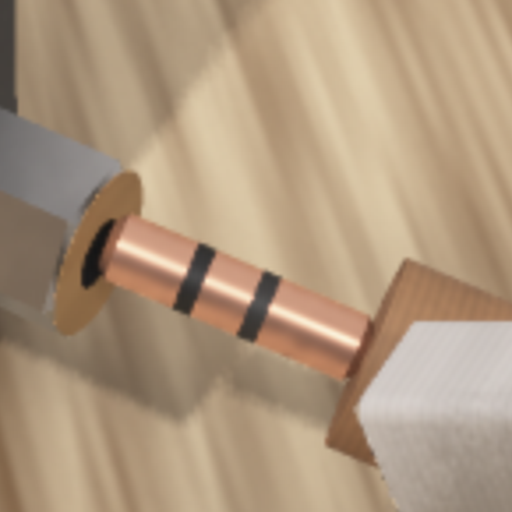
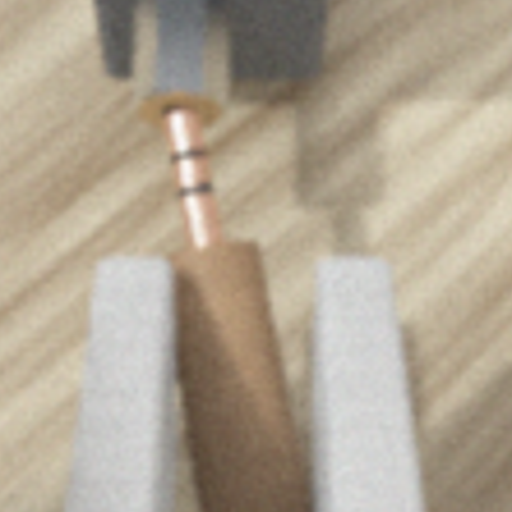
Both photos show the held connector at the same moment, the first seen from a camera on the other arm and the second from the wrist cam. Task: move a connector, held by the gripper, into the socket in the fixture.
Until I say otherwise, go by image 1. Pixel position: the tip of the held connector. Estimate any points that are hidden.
x=108, y=242
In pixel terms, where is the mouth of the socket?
x=98, y=253
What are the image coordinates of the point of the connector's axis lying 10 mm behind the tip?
x=291, y=321
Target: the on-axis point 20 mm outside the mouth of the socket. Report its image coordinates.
x=453, y=415
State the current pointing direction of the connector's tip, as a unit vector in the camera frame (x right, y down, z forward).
[-0.92, -0.39, -0.04]
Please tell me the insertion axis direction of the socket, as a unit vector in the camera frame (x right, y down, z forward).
[-0.86, -0.45, 0.24]
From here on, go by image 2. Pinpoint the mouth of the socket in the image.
x=180, y=111
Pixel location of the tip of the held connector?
x=180, y=111
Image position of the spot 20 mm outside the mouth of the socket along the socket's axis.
x=174, y=309
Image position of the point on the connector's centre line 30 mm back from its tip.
x=240, y=428
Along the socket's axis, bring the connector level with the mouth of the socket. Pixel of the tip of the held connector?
x=180, y=107
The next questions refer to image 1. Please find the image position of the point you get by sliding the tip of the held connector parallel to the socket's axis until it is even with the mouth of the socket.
x=99, y=238
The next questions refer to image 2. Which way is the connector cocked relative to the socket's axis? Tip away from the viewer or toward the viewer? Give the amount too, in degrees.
toward, 12°
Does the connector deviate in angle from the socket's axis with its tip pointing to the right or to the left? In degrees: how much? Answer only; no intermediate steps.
left, 12°
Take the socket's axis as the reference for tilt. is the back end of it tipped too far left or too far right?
right
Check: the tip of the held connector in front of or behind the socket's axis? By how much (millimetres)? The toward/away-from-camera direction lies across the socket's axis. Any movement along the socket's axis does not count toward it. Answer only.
in front, 1 mm
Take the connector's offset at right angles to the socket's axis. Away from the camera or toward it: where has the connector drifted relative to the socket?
Toward it
